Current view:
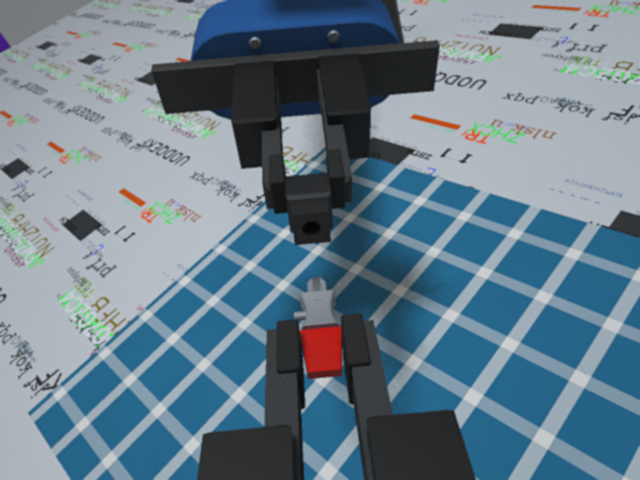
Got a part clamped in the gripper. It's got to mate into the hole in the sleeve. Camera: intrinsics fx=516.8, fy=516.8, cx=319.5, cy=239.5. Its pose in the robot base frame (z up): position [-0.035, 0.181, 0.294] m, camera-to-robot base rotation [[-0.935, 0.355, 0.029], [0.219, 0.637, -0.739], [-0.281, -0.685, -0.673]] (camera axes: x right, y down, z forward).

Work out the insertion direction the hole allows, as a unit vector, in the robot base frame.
[-0.13, -0.99, -0.11]

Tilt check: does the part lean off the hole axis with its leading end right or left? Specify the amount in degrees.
0°

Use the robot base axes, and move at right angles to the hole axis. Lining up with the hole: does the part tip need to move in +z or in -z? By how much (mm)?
0.0 mm

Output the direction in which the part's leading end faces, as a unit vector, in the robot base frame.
[-0.13, -0.99, -0.11]

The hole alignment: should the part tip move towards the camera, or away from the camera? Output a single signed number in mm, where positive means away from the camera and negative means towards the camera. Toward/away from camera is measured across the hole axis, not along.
0.0

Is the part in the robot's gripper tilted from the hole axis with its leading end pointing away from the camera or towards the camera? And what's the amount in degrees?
0°
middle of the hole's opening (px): (311, 228)
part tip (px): (316, 282)
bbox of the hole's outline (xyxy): [302, 221, 320, 236]
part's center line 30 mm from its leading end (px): (323, 364)
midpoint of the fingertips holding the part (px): (321, 337)
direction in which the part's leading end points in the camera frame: [-0.07, -0.60, 0.80]
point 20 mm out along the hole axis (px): (315, 267)
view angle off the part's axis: 42°

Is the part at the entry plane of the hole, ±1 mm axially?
no
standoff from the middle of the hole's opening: 26.4 mm
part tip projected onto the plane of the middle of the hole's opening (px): (311, 228)
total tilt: 0°
